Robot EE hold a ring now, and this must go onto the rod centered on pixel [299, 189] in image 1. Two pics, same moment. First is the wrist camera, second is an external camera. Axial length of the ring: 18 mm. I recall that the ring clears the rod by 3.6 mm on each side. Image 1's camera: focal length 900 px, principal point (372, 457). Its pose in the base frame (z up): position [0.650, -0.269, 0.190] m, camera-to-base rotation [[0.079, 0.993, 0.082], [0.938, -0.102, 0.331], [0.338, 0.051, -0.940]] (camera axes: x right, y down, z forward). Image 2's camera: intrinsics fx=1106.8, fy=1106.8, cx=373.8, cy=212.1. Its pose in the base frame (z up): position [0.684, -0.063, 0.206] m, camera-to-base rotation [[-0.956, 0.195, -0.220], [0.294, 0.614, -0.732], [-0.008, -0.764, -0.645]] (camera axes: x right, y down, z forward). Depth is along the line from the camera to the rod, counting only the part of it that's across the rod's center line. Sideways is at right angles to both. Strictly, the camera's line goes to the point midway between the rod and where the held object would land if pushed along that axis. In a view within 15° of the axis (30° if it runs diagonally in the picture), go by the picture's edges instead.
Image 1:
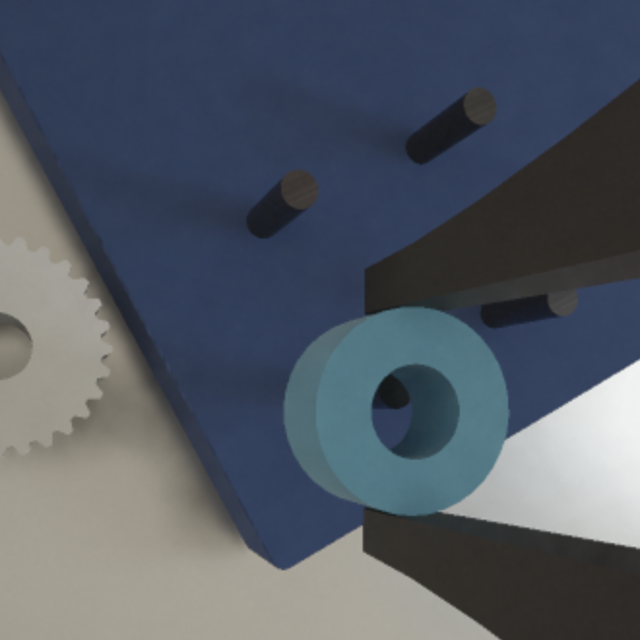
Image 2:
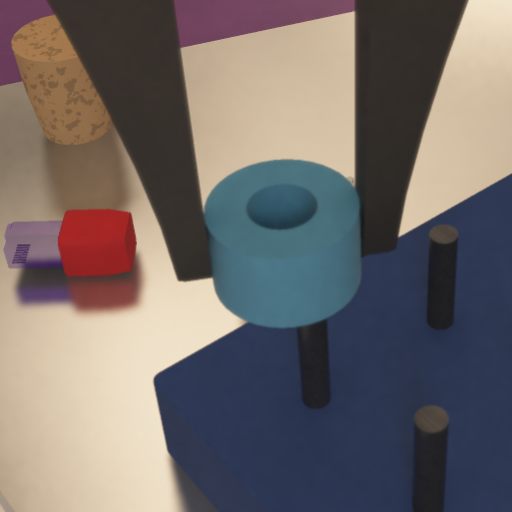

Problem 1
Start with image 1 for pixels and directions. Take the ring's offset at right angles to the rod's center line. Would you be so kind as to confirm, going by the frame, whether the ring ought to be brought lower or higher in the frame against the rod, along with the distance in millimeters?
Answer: Higher, 36 mm
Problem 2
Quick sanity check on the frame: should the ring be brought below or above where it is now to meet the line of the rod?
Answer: Above
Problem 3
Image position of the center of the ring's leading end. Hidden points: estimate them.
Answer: (373, 411)
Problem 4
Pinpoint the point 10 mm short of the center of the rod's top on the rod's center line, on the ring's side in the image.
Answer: (317, 173)
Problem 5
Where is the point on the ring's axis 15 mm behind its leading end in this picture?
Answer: (408, 411)
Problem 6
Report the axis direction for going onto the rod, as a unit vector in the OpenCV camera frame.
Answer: [-0.34, -0.05, 0.94]
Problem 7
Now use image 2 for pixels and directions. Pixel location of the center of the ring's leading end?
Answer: (287, 275)
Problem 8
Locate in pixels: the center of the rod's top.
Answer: (443, 233)
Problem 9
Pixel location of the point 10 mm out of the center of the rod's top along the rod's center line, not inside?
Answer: (445, 197)
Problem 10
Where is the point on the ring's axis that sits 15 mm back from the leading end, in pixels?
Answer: (282, 217)
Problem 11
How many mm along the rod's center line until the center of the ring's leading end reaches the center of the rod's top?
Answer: 5 mm
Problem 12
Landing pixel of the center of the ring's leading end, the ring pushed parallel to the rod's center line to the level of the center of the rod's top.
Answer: (288, 293)
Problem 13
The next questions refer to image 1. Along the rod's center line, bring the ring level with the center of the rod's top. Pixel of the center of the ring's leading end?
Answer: (363, 411)
